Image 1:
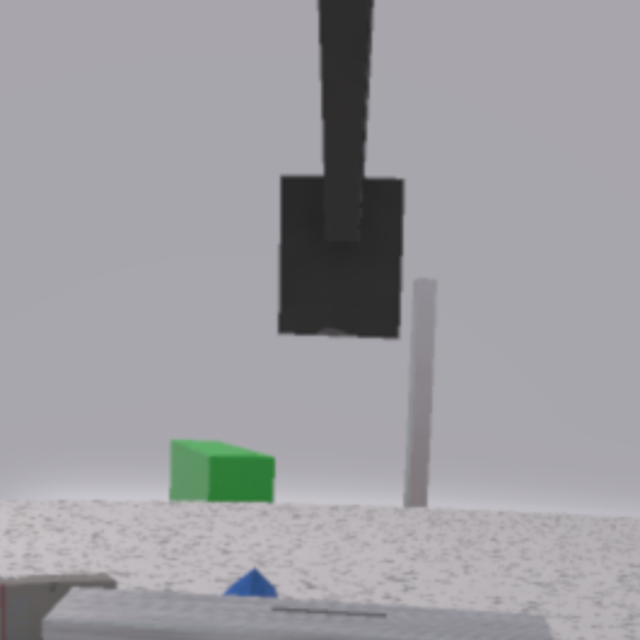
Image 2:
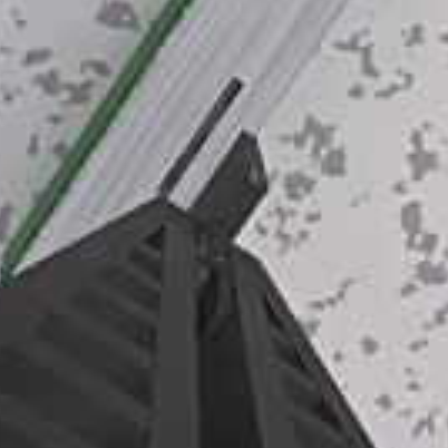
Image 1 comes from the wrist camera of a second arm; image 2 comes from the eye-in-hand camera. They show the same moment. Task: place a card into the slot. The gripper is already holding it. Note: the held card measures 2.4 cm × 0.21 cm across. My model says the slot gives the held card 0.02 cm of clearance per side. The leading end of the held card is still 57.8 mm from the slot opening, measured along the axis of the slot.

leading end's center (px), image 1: [338, 336]
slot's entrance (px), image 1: [329, 612]
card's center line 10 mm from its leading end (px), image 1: [340, 286]
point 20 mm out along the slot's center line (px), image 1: [332, 520]
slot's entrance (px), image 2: [199, 138]
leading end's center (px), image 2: [197, 210]
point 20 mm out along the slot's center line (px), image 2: [199, 158]
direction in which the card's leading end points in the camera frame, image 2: [0.01, -0.22, 0.98]
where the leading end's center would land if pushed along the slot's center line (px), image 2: [199, 137]
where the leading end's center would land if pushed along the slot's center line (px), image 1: [328, 612]
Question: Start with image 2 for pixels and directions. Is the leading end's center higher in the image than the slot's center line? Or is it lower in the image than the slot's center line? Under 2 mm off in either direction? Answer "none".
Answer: none
